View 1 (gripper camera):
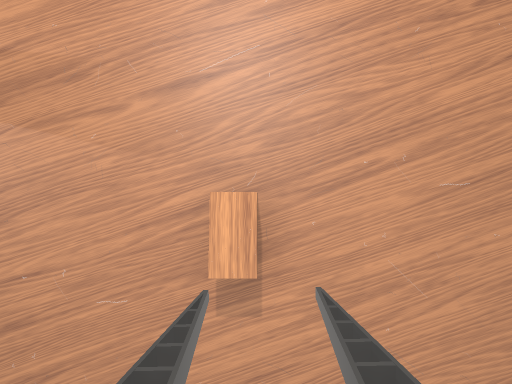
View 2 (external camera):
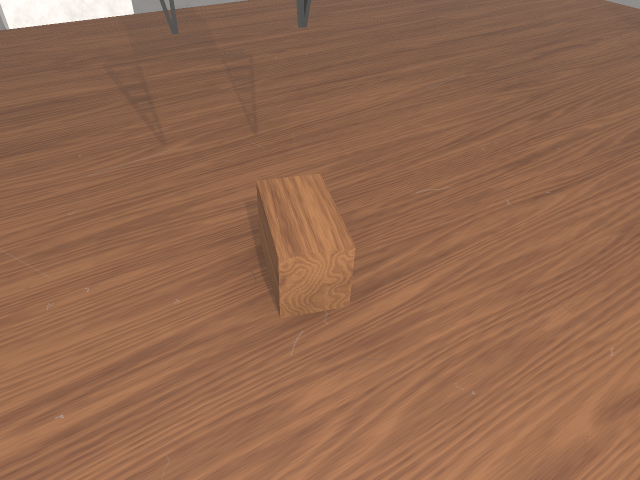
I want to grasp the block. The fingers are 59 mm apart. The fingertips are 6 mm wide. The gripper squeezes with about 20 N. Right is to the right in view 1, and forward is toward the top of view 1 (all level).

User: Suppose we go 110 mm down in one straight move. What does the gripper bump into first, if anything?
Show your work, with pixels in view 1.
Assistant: Path of the gripper's tip: (262, 293) to (261, 267)
Height above the table: 137 mm to 27 mm
After 91 mm, a finger hits the block at (224, 275).
Answer: The block
